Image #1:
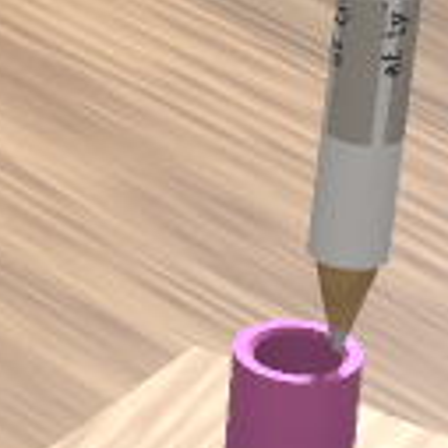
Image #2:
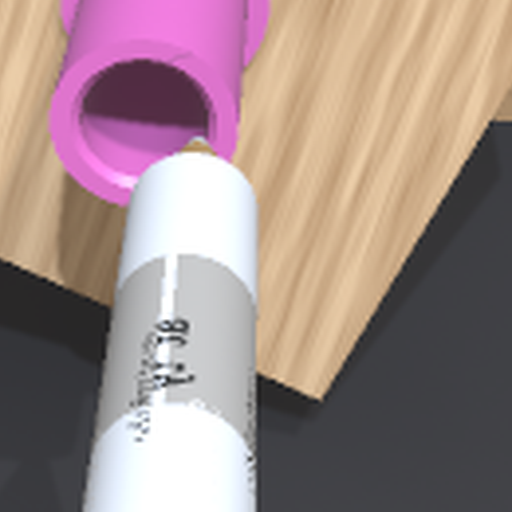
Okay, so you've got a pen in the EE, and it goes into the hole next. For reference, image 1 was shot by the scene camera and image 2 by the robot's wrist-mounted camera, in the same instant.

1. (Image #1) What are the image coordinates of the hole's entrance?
(298, 350)
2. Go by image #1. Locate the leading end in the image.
(336, 349)
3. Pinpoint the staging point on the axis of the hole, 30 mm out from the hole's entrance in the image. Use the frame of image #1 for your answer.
(318, 127)
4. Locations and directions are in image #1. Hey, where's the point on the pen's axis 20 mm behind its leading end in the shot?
(355, 196)
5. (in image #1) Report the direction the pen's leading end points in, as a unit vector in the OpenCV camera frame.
[-0.07, 0.91, 0.40]
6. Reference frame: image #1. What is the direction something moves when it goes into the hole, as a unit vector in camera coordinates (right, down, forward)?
[-0.04, 0.89, 0.46]
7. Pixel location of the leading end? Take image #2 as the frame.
(198, 141)
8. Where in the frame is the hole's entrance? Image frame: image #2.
(143, 125)
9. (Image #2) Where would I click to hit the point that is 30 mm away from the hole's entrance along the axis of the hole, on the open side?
(108, 333)
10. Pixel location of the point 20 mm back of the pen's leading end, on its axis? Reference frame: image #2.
(189, 258)
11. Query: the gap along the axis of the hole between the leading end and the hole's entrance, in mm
1.2
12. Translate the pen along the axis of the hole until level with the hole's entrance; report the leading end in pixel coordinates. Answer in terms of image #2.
(199, 134)
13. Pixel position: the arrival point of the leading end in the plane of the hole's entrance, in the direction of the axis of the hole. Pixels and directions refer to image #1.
(335, 358)
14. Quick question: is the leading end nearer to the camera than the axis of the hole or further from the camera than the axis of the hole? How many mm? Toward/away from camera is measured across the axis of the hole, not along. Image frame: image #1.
0.9 mm nearer
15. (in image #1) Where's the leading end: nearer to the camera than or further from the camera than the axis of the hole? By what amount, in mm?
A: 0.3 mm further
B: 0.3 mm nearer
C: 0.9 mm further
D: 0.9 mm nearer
D
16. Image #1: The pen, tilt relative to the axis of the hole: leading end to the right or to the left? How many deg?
1 degree left
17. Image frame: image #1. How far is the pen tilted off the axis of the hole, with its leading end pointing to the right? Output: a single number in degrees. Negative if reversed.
-1
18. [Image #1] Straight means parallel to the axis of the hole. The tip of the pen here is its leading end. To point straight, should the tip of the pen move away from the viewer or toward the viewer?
away
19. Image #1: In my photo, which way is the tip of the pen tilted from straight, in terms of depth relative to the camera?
Toward the camera
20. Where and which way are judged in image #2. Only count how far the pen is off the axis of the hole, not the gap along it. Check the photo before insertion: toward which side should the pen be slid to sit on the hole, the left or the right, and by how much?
The left, 4.7 mm
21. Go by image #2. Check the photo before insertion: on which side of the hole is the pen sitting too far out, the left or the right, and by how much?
The right, 4.7 mm
